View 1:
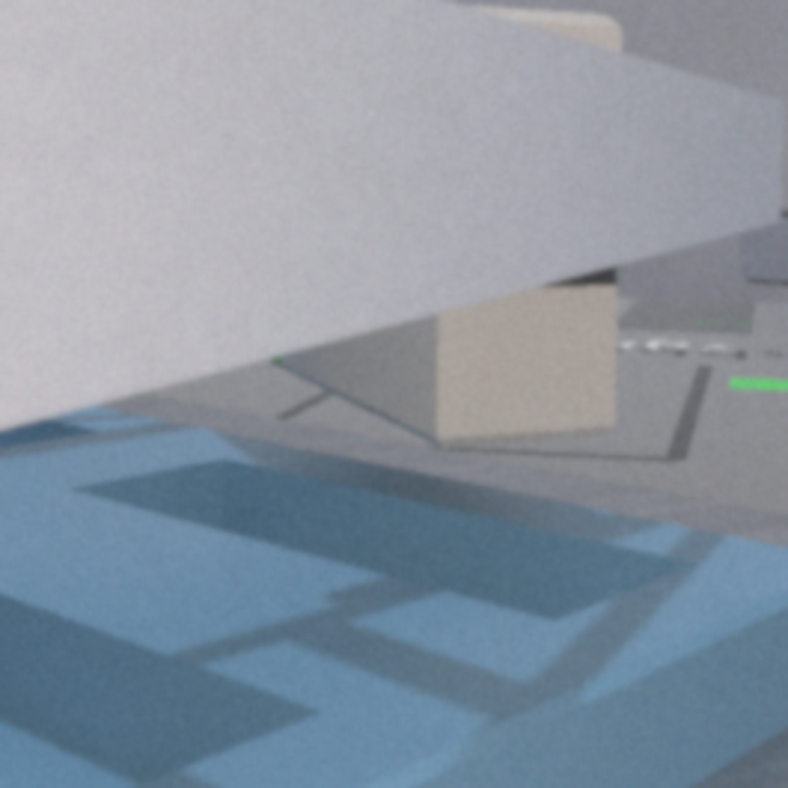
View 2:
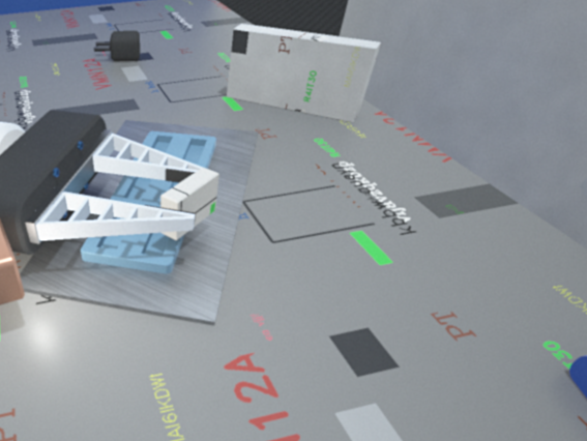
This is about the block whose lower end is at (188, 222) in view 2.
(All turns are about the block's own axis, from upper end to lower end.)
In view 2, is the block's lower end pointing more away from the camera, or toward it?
away

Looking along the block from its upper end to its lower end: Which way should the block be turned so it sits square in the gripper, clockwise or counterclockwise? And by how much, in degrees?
22.6° counterclockwise
